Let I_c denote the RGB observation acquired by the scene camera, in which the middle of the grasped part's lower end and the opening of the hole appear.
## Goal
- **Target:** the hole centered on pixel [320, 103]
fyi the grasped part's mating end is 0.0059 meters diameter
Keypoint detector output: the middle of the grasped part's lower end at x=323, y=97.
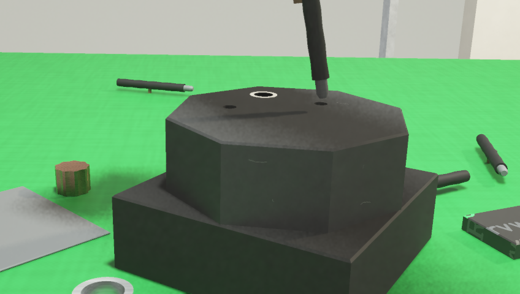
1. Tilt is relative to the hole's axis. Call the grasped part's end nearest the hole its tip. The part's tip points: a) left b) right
b

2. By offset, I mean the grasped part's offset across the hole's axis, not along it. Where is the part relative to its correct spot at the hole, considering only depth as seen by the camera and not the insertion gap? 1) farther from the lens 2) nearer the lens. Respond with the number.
2

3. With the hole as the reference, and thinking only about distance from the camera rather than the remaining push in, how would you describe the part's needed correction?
Further from the camera

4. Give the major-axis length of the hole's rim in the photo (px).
13

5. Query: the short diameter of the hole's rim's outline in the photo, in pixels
3

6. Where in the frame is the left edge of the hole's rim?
x=314, y=103

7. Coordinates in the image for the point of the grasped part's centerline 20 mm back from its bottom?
x=317, y=56

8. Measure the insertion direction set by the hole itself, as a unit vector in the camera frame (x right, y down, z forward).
[-0.03, 0.95, 0.30]

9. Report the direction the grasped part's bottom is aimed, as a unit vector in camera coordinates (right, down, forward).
[0.15, 0.95, 0.28]

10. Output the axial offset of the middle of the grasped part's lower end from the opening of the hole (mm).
6.5

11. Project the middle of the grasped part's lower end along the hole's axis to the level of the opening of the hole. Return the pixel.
x=322, y=110
